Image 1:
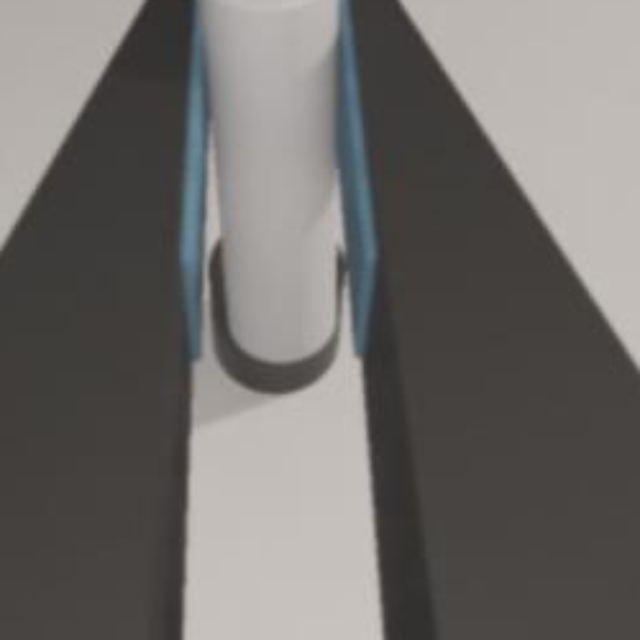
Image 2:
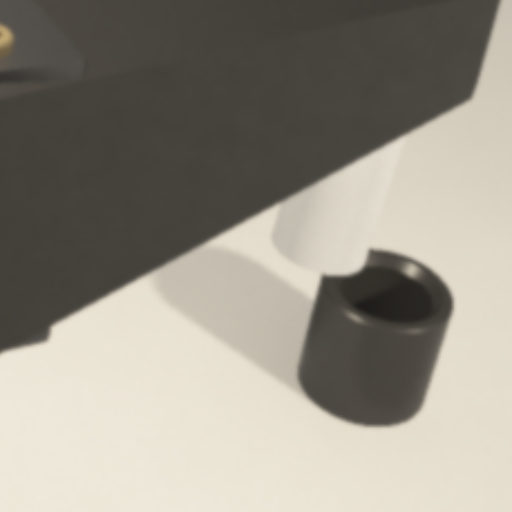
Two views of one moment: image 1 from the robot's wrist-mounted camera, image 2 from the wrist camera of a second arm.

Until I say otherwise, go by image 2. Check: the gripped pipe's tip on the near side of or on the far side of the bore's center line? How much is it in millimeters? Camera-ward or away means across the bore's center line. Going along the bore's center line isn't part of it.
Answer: 11 mm to the near side
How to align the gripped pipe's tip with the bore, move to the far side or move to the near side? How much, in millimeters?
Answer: 11 mm to the far side
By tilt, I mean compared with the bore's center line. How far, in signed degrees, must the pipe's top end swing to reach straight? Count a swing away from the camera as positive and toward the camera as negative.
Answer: -5°
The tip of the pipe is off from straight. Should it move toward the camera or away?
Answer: away
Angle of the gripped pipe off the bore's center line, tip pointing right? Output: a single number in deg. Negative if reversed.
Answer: -2
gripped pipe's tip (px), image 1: [282, 316]
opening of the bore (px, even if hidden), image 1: [276, 265]
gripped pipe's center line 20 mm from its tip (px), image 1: [277, 206]
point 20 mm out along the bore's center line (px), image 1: [277, 175]
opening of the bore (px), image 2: [388, 287]
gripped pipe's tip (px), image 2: [318, 247]
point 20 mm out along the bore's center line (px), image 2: [420, 177]
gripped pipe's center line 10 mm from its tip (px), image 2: [337, 187]
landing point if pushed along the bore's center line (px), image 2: [302, 308]
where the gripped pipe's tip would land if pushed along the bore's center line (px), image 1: [281, 361]
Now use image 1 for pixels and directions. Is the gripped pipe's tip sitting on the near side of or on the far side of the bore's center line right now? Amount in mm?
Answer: 16 mm to the near side
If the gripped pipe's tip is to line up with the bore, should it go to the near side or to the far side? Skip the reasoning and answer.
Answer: far side
